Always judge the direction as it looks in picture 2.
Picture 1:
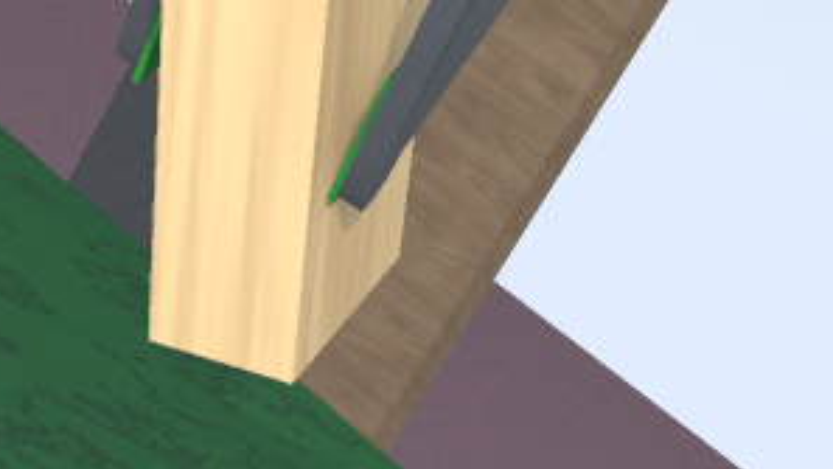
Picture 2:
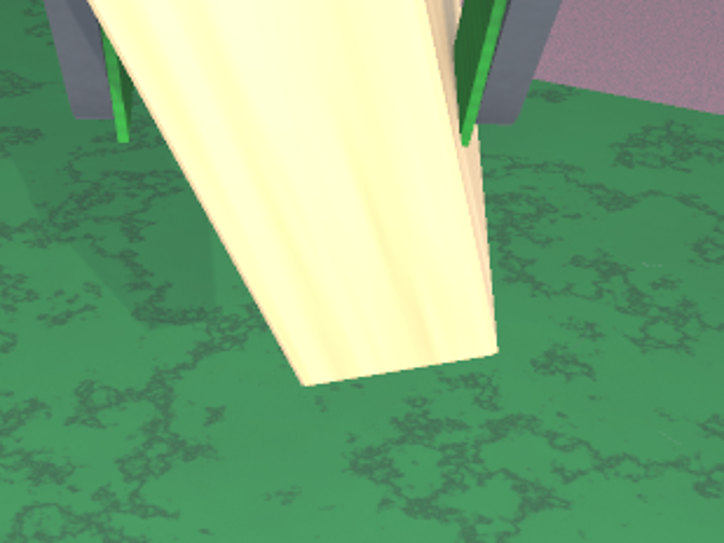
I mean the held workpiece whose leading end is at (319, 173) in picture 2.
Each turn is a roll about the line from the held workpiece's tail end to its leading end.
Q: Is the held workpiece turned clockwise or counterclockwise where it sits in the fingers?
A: Counterclockwise
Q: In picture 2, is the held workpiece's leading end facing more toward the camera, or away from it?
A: Toward
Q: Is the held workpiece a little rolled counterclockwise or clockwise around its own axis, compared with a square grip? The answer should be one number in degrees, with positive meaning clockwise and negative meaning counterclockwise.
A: -19
